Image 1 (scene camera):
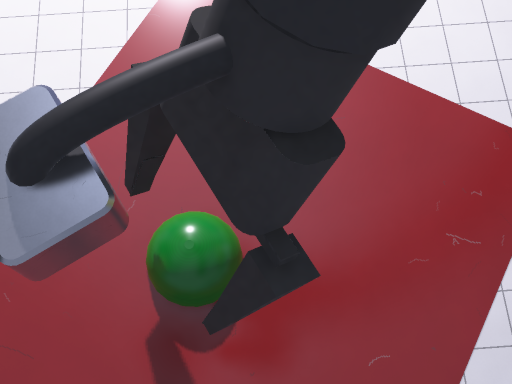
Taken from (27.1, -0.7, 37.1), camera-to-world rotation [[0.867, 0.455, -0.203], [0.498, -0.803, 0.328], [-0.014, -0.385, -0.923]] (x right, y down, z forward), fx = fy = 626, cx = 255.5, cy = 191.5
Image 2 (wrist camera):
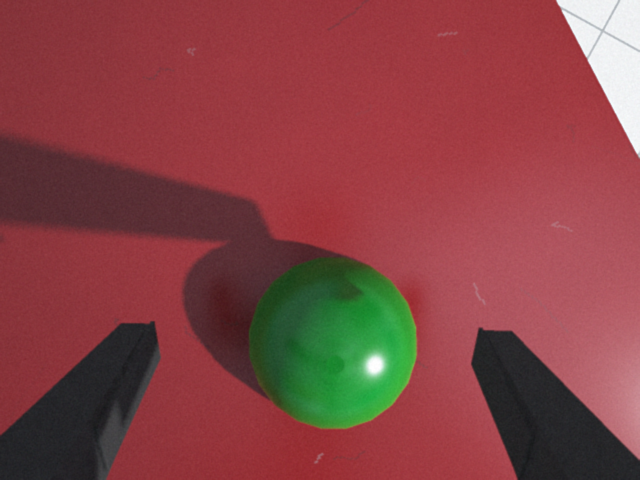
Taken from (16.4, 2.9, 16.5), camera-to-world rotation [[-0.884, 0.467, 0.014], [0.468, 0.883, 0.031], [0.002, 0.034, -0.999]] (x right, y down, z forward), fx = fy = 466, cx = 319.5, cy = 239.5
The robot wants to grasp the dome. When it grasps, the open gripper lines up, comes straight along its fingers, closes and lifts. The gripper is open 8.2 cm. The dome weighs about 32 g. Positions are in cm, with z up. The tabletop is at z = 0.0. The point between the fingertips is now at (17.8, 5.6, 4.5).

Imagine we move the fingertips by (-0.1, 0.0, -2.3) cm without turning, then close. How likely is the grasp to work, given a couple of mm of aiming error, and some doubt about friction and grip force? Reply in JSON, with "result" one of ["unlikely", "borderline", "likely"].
{"result": "unlikely"}

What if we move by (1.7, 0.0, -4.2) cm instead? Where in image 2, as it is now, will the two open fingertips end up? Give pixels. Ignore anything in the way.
(156, 332) and (391, 337)

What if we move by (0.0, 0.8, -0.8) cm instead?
(181, 356) and (477, 362)

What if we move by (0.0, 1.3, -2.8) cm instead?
(206, 352) and (463, 357)

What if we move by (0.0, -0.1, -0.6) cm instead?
(164, 332) and (466, 338)

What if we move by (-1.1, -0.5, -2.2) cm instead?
(207, 290) and (475, 296)

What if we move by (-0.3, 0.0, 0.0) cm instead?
(168, 334) and (484, 340)
